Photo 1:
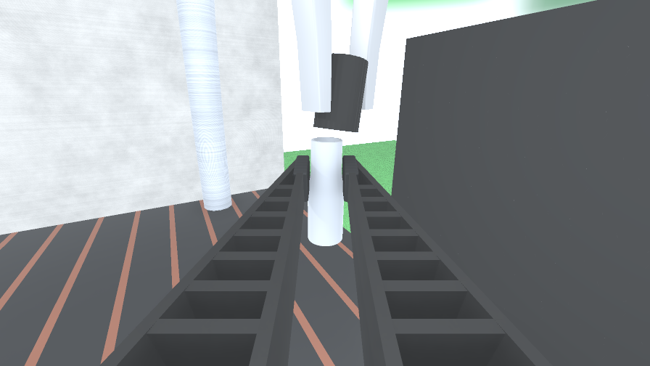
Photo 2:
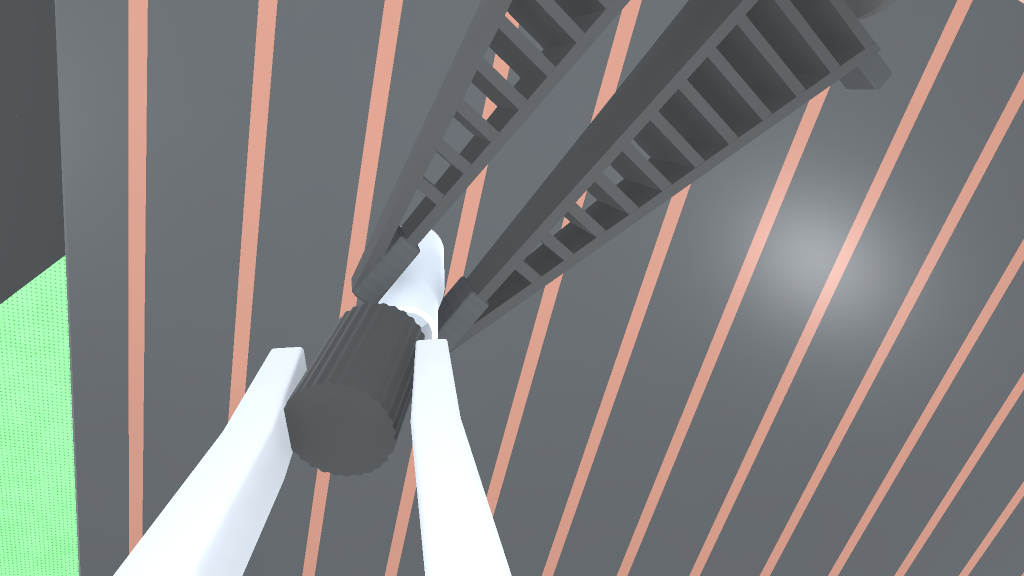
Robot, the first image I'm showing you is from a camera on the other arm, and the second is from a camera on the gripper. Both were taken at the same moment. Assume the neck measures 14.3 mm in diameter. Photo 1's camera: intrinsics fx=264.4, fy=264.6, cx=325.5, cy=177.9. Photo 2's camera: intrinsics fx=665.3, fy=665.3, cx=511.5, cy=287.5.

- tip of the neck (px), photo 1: (326, 139)
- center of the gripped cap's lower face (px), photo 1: (335, 129)
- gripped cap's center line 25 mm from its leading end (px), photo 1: (343, 72)
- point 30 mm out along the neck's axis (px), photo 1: (327, 67)
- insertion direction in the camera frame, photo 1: [-0.01, 0.95, 0.32]
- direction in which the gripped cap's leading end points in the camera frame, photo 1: [-0.12, 0.97, 0.20]
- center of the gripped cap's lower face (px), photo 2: (380, 344)
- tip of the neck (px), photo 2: (405, 335)
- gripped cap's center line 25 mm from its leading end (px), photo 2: (346, 414)
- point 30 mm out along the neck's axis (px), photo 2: (398, 415)
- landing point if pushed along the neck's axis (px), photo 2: (381, 335)
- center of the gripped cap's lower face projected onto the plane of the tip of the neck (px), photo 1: (335, 138)
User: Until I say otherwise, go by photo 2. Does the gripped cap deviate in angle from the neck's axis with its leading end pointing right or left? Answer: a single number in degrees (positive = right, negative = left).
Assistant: 9
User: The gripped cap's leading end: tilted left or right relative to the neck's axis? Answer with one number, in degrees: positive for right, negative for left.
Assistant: 9
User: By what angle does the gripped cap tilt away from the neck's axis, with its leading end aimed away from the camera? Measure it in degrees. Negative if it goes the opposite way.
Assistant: -3
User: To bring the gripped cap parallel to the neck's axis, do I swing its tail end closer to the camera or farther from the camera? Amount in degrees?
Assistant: closer, 3°
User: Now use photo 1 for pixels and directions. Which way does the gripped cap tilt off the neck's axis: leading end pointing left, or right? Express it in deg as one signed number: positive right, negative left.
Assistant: -6
